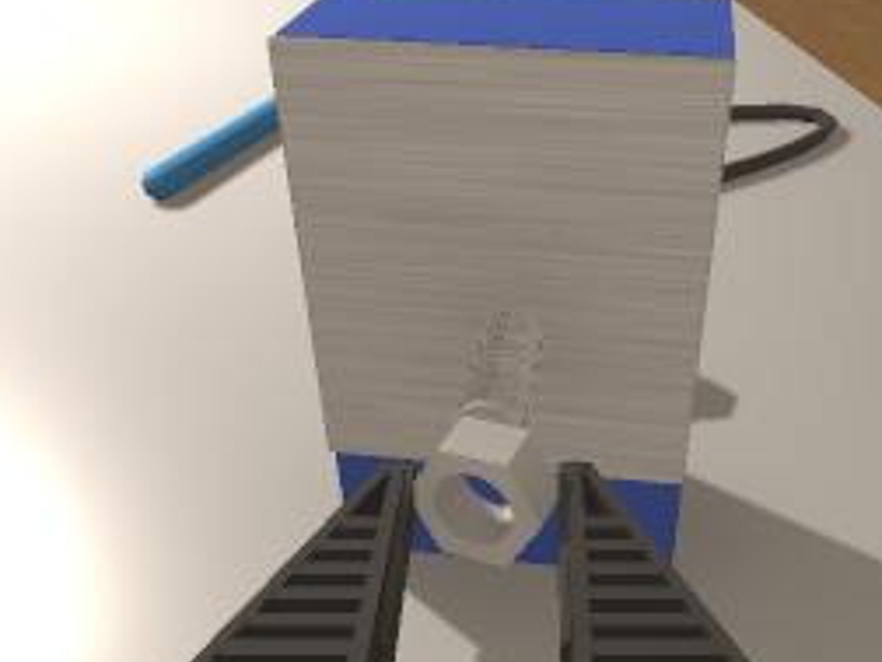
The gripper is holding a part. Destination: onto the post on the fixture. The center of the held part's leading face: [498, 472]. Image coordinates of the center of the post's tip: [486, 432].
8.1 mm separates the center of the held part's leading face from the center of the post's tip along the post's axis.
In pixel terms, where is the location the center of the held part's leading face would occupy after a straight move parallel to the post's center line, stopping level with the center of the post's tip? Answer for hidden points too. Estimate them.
[508, 435]

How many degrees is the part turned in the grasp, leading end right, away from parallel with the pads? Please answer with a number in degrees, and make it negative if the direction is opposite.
+20.2

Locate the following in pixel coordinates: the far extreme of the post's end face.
[479, 457]

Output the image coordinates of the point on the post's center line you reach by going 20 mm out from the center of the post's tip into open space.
[457, 529]

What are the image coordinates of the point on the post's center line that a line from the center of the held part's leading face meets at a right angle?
[476, 468]

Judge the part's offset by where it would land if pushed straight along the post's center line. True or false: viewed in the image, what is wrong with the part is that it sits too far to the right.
True

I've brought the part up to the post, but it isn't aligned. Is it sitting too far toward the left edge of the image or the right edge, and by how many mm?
The right edge, 3.0 mm

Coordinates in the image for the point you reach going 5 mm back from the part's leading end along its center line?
[483, 494]

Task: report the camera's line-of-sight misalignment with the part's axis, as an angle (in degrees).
41.8°

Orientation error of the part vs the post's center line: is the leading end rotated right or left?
right

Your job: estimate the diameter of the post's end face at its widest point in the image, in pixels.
69 px

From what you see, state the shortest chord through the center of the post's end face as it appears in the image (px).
54 px

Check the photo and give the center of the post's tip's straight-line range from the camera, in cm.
13.7 cm

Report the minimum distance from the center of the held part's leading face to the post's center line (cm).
0.30 cm
